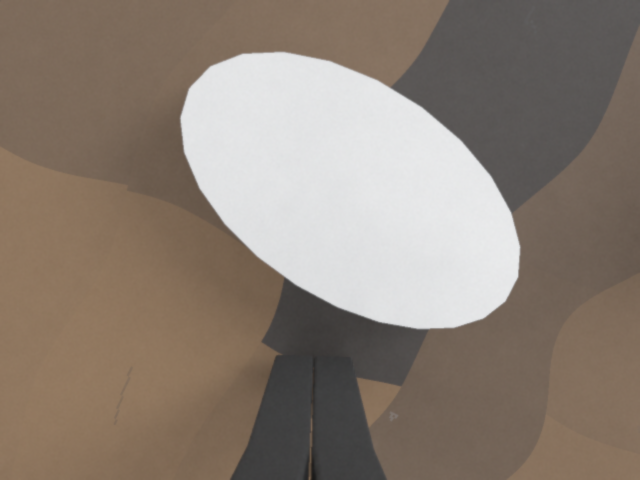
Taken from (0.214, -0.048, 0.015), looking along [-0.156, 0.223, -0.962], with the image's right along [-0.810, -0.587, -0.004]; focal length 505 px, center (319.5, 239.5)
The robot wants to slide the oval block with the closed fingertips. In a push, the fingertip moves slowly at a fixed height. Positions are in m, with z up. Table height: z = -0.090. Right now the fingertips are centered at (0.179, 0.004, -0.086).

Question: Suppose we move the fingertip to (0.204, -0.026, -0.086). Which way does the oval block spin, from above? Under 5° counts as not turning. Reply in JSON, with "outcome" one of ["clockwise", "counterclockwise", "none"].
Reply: {"outcome": "clockwise"}
